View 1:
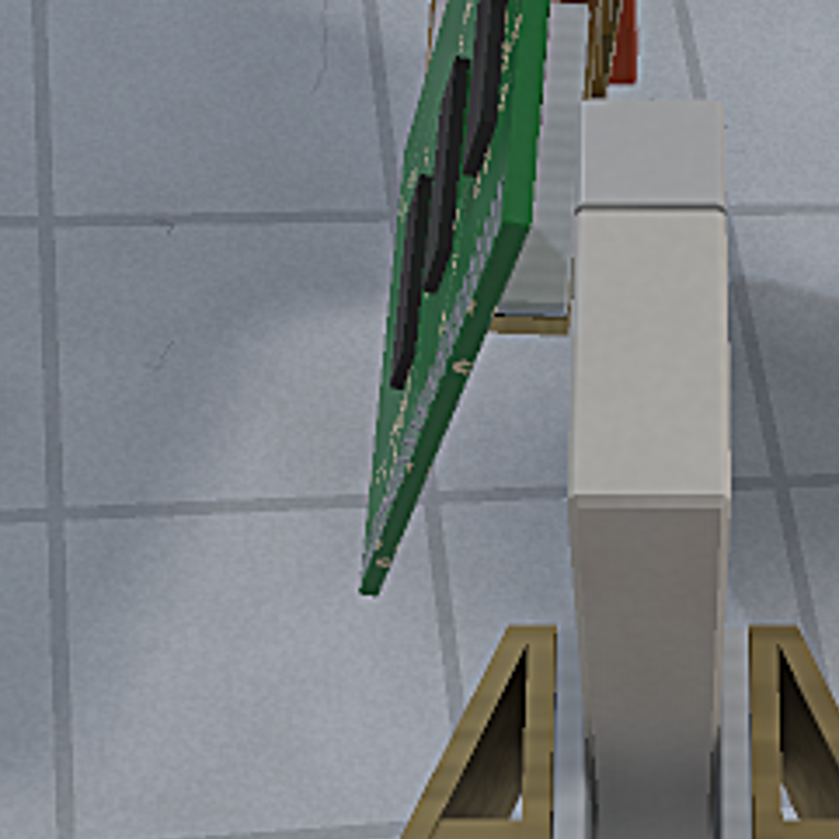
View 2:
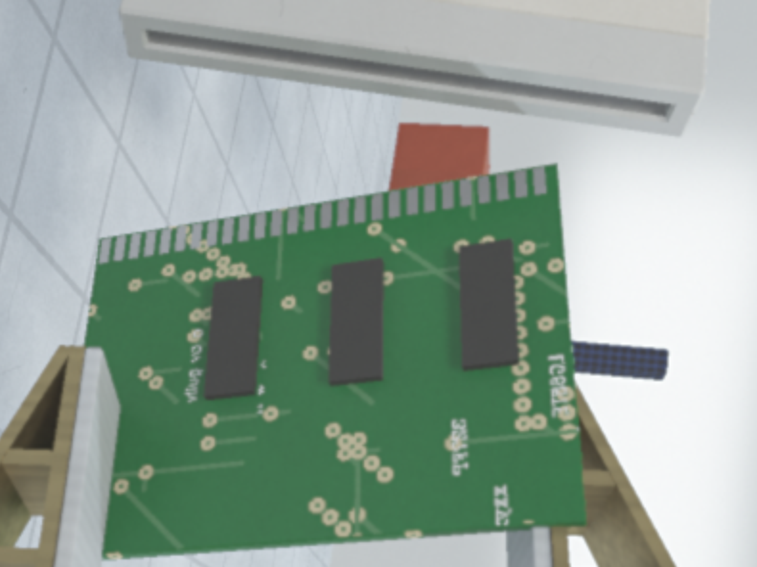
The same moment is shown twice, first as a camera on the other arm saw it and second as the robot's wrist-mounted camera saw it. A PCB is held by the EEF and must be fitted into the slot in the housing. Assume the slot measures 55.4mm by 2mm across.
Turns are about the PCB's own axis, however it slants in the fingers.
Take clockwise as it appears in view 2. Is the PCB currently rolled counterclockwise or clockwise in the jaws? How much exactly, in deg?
counterclockwise, 17.1°

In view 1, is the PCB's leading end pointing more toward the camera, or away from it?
toward

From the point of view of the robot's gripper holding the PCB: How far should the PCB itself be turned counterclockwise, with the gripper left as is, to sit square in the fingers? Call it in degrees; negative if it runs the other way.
-17.1

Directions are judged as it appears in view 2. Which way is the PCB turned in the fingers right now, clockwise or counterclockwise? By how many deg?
counterclockwise, 17.1°

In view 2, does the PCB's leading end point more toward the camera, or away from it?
away

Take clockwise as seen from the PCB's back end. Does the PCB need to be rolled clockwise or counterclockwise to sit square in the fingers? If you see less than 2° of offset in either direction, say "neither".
clockwise
